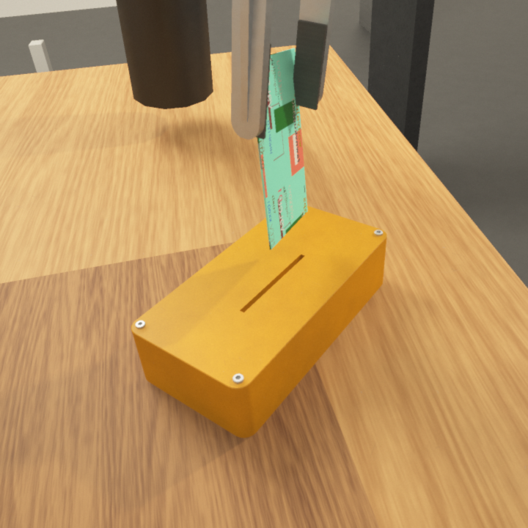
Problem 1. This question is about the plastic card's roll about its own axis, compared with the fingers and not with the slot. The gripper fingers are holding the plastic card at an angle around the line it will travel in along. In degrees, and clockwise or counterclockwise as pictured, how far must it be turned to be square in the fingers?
10 degrees, clockwise
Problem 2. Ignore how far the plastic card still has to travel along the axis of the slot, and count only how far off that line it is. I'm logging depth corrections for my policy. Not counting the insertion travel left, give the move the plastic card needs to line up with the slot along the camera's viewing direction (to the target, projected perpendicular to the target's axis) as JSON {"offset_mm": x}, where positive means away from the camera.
{"offset_mm": -10.6}
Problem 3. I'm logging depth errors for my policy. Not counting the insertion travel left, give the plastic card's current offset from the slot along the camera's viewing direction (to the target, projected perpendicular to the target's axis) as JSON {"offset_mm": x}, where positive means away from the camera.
{"offset_mm": 10.6}
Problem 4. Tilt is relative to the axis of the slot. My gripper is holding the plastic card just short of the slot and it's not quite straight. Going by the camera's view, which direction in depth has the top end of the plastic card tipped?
Away from the camera
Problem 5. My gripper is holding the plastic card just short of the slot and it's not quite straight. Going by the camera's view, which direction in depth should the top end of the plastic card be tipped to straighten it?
Toward the camera
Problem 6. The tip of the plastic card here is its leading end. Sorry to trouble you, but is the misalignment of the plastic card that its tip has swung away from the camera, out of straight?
No
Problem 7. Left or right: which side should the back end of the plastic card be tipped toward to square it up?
Right
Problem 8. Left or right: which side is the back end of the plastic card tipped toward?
Left
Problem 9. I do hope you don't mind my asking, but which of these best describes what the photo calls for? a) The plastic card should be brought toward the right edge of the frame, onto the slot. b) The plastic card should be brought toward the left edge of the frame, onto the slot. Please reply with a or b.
b
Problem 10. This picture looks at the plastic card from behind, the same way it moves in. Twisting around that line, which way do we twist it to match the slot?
Clockwise.
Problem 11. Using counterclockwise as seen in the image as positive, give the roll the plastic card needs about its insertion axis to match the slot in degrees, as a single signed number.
-15
